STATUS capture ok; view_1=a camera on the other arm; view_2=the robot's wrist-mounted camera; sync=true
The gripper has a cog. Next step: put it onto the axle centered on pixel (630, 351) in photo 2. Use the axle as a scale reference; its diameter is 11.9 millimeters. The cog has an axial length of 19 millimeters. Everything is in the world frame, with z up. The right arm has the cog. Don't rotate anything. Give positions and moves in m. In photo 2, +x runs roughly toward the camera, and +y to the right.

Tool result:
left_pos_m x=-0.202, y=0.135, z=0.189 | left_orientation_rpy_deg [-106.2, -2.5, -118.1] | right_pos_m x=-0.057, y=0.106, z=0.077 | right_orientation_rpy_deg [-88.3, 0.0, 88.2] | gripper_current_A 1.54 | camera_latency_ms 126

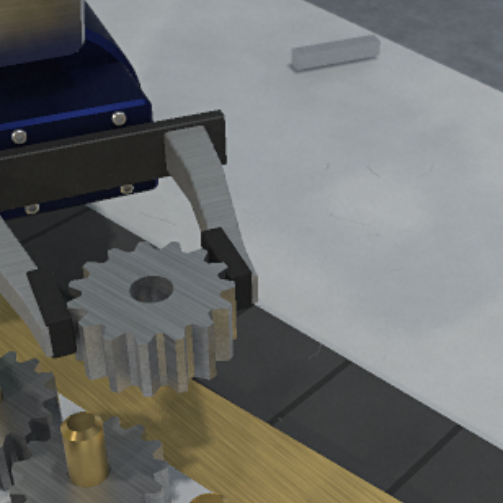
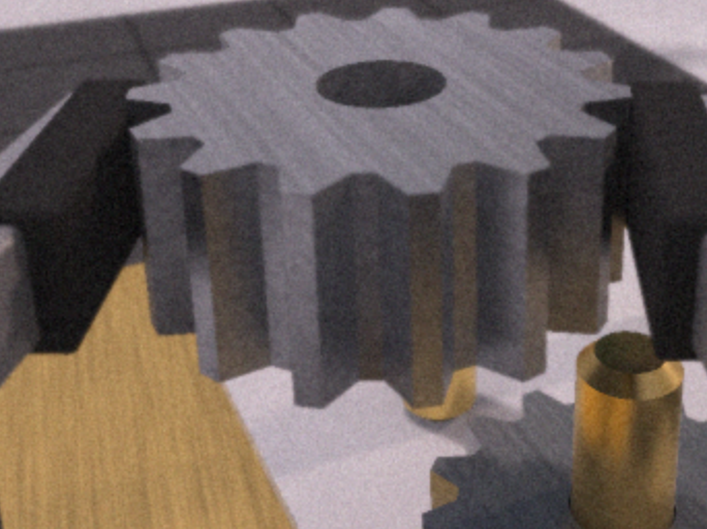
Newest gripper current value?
1.54 A
